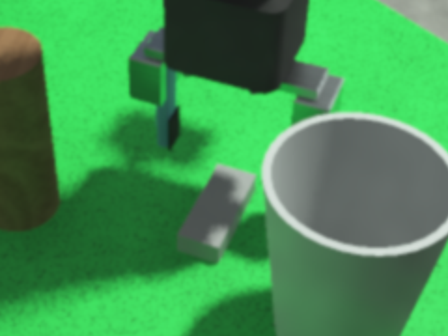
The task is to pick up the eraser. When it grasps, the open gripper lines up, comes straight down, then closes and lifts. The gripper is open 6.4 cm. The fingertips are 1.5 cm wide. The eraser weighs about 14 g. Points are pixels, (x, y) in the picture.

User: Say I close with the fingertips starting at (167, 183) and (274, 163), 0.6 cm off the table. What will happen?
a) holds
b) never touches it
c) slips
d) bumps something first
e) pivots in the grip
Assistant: c
